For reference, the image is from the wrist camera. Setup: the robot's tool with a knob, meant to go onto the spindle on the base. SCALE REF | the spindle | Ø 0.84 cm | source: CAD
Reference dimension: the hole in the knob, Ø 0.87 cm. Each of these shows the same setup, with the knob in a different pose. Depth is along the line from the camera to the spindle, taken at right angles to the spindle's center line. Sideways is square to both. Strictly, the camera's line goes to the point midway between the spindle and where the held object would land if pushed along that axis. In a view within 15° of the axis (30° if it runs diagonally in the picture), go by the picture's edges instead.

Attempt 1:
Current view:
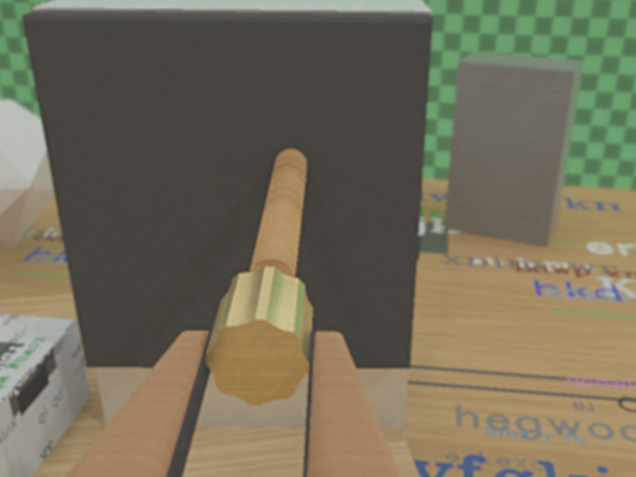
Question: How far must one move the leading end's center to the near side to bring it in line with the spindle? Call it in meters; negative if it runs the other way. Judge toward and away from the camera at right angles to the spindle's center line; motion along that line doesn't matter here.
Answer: 0.0000

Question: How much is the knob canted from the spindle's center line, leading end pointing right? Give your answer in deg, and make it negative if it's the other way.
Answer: 0

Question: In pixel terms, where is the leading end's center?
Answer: (267, 306)

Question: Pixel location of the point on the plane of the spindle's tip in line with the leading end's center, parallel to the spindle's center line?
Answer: (271, 279)

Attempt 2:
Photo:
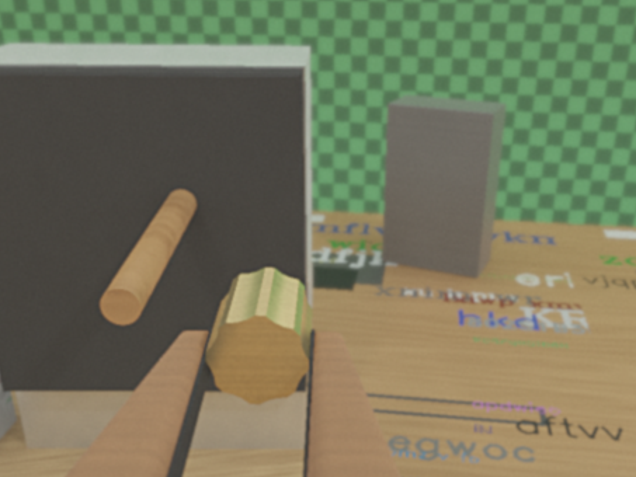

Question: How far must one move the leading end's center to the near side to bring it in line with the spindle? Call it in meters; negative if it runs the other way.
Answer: -0.0241

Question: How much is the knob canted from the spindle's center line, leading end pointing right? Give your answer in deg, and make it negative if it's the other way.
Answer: 0

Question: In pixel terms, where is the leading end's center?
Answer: (267, 308)

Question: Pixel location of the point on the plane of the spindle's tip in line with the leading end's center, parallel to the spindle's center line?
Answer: (277, 255)

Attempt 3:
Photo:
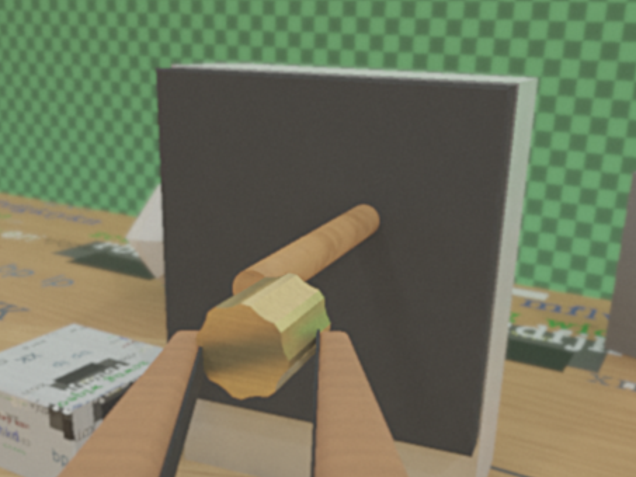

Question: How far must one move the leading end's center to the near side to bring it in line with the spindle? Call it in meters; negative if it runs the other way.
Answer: -0.0090

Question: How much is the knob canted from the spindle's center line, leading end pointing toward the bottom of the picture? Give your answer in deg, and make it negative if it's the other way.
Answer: 0

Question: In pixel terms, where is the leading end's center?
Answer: (288, 315)

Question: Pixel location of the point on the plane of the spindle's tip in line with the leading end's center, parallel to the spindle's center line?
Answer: (309, 299)

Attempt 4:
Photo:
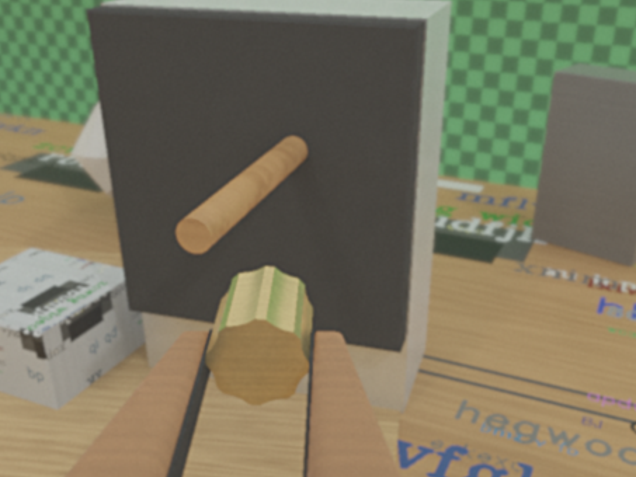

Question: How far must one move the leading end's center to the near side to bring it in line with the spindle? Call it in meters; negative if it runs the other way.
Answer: -0.0218

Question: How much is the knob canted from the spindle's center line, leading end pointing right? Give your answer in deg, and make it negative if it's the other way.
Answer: -12

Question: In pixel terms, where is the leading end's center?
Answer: (267, 306)

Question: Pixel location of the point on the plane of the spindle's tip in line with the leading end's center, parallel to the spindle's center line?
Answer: (320, 237)

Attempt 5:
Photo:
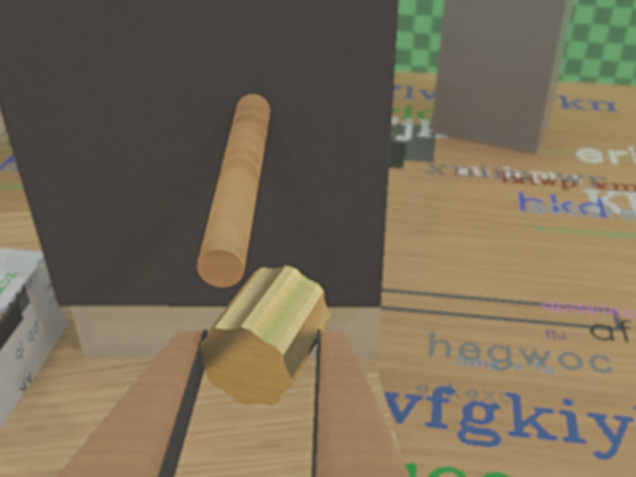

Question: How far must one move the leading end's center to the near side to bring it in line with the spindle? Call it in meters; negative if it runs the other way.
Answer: -0.0024

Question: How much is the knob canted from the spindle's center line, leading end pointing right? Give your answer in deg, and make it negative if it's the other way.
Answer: +19

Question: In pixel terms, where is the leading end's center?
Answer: (287, 303)

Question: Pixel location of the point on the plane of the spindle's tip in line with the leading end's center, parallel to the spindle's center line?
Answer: (290, 267)

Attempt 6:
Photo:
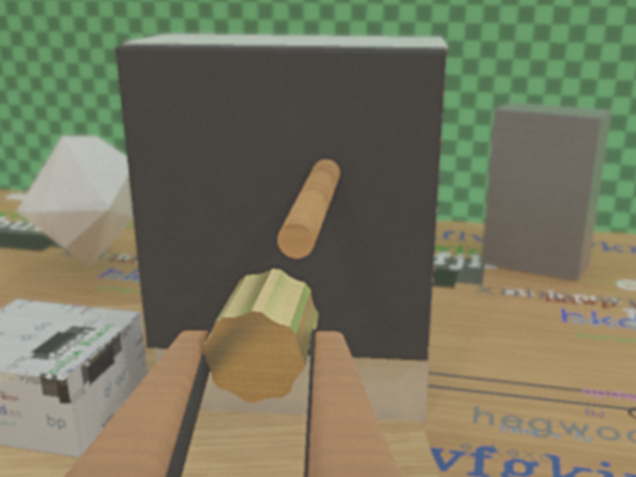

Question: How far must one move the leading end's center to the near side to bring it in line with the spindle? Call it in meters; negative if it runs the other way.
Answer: -0.0030

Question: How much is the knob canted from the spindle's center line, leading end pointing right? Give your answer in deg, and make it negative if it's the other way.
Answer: 0

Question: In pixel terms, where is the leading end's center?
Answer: (273, 311)

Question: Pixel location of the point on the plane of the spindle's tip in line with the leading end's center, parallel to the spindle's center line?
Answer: (306, 232)

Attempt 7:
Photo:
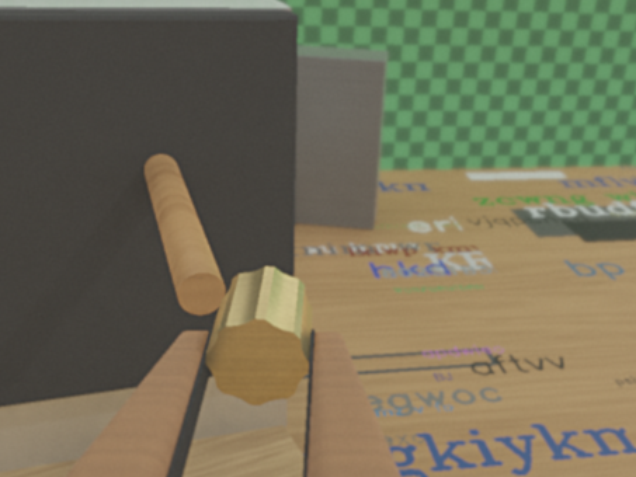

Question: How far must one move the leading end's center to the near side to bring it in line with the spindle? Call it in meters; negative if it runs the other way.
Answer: +0.0030

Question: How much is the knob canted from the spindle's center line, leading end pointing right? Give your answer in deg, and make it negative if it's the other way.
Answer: +17

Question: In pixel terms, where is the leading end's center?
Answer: (267, 306)

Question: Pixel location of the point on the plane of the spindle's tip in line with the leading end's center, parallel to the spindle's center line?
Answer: (258, 287)

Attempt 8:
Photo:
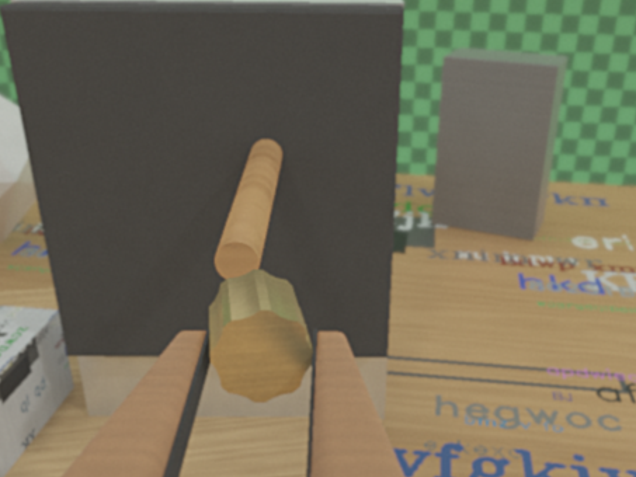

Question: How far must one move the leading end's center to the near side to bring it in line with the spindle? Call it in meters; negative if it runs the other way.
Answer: +0.0012

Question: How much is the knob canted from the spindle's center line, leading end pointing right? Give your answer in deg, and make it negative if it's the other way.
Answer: -8

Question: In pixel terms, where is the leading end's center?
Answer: (255, 311)

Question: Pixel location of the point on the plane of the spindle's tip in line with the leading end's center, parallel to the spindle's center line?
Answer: (262, 274)
